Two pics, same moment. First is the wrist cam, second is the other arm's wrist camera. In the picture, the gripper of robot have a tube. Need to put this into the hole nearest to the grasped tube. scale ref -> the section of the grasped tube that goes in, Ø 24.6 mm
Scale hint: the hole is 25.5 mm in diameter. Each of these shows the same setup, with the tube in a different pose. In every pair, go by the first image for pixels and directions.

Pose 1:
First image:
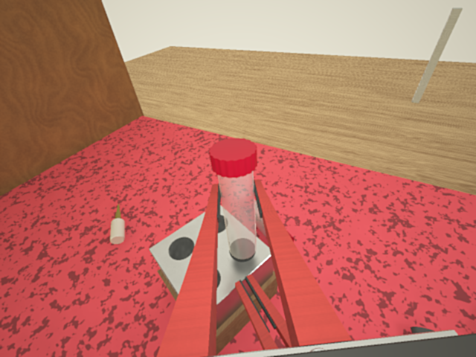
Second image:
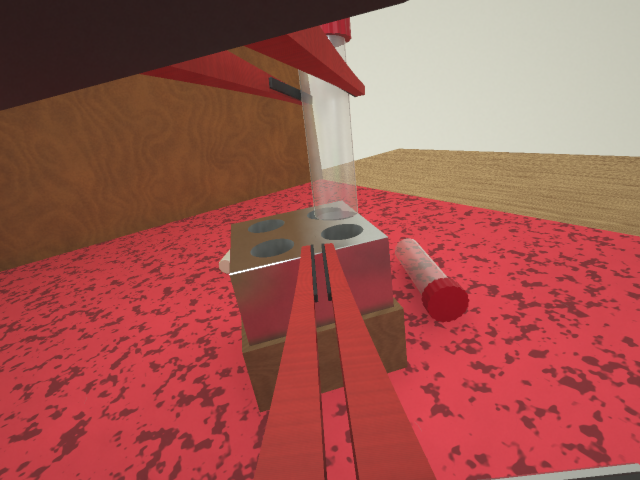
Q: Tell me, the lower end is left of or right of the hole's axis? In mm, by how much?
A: 0.6 mm right

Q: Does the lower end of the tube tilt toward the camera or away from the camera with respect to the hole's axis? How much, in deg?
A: 5.9° toward

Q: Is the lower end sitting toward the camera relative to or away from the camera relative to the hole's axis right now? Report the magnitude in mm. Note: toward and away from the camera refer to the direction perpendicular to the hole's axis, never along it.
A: 5.9 mm toward

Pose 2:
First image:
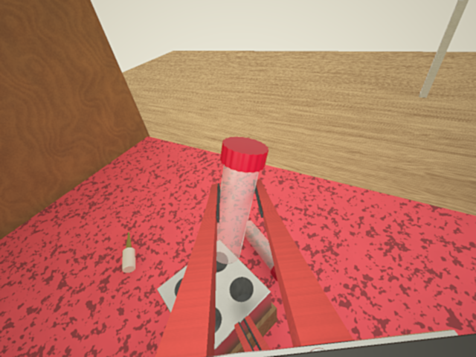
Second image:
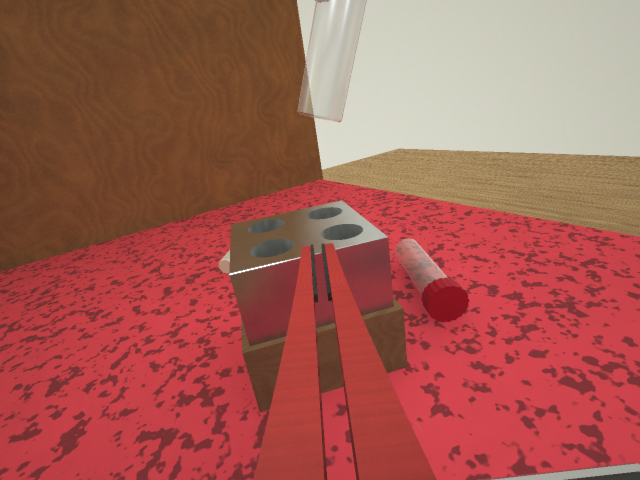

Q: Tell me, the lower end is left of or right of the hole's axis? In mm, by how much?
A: 4.9 mm left

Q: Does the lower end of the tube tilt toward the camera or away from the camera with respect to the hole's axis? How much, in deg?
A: 8.0° toward

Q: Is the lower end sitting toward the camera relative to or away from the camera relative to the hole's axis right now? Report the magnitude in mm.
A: 5.5 mm away

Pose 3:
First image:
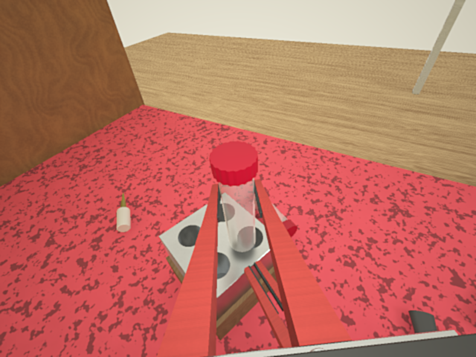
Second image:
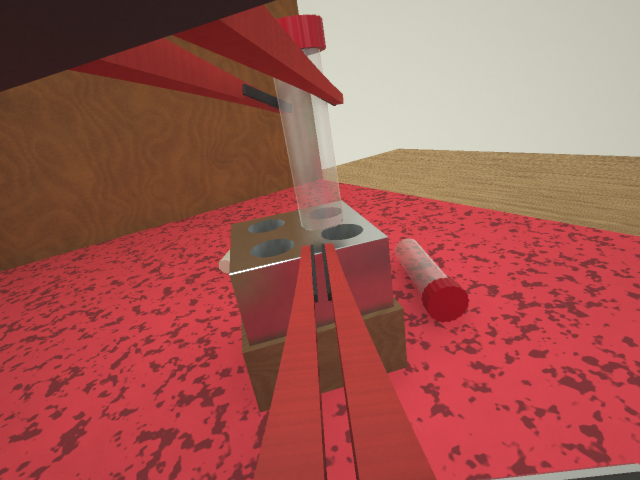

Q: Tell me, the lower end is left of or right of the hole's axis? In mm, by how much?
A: 7.7 mm left

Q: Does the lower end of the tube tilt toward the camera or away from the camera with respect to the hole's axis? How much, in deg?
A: 0.1° away

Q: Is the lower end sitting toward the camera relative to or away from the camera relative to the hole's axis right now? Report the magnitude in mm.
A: 8.0 mm toward
